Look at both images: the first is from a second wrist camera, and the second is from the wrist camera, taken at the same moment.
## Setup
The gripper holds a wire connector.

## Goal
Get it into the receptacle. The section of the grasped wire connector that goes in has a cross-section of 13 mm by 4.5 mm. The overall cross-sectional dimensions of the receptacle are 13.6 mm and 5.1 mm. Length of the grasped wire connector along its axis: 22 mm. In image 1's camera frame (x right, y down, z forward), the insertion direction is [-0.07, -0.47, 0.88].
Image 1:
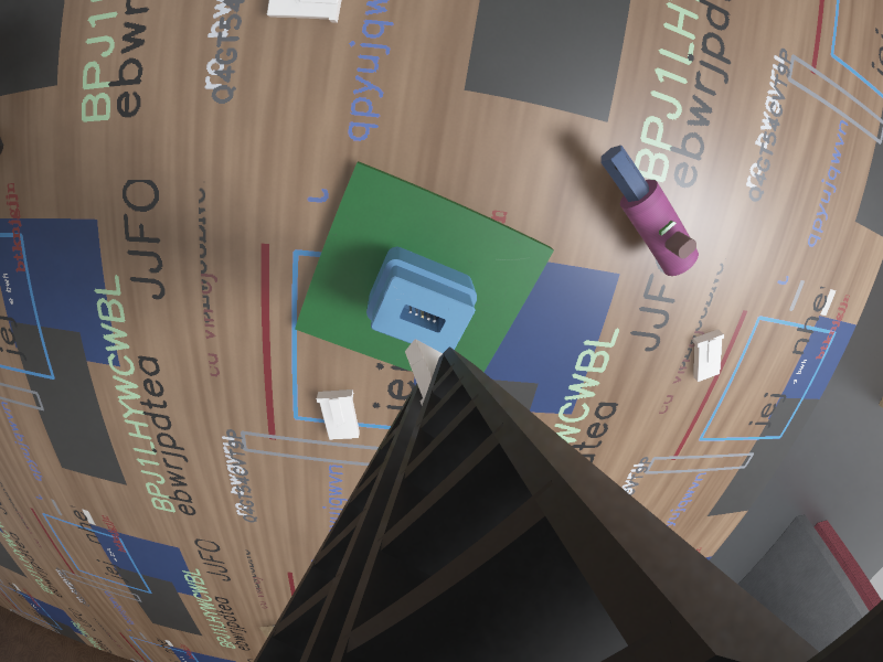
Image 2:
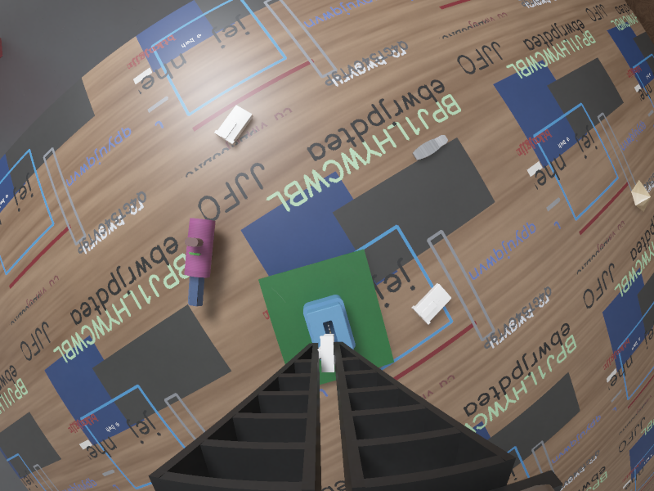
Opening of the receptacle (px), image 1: (422, 318)
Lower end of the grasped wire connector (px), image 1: (429, 355)
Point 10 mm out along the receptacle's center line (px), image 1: (423, 334)
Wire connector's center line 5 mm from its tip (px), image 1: (434, 366)
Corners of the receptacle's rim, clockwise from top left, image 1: (405, 303), (446, 319), (439, 333), (398, 318)
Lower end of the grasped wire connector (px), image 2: (329, 347)
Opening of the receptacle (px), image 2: (330, 333)
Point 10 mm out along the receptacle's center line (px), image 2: (331, 338)
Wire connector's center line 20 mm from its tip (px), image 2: (327, 353)
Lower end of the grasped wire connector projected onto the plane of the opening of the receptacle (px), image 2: (327, 334)
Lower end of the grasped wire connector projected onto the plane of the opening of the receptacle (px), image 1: (425, 313)
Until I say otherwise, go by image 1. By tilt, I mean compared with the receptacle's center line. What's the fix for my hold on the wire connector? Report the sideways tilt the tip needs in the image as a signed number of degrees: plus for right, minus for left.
11°
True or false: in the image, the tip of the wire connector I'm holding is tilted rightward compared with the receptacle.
False
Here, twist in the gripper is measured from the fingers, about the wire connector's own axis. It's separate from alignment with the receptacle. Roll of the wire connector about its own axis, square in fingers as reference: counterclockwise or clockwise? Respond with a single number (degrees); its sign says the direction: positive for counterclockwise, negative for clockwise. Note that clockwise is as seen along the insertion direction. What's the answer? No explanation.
0
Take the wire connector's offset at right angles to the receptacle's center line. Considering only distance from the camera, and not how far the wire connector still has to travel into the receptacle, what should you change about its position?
Move it farther from the camera
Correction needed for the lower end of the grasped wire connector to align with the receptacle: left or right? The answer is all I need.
Left
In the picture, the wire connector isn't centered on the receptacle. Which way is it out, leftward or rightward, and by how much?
Rightward, 1 mm
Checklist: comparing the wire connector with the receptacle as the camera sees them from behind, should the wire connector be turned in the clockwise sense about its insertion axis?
No
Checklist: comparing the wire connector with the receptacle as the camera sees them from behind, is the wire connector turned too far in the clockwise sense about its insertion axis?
Yes
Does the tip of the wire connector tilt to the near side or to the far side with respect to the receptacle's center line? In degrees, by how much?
Near side, 3 degrees
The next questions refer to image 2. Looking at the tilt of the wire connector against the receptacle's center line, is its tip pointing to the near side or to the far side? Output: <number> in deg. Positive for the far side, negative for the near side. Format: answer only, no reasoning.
+11
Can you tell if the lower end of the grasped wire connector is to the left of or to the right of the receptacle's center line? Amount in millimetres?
Left, 2 mm
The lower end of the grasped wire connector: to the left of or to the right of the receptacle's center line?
Left
